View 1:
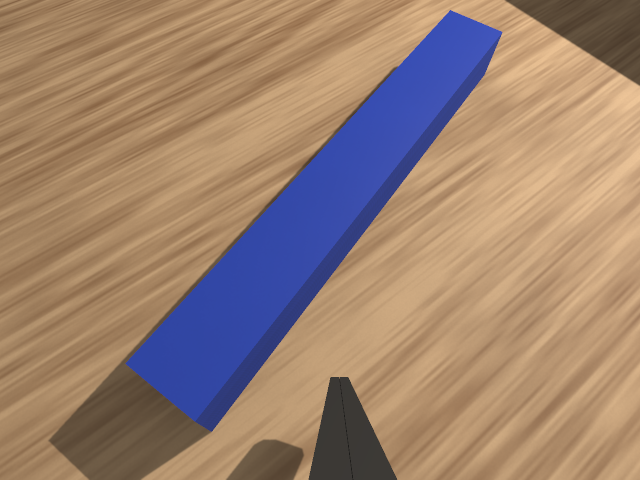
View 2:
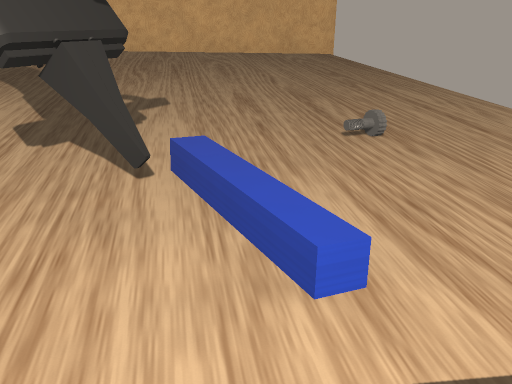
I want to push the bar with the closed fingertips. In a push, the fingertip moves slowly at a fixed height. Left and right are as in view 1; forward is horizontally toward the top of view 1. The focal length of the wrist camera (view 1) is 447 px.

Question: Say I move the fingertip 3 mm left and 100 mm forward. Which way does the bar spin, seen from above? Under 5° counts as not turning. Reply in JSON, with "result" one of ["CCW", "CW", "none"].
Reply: {"result": "CW"}

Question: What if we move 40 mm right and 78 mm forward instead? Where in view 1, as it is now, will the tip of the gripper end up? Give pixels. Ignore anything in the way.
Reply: (429, 203)

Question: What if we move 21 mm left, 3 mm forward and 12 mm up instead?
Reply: (275, 377)
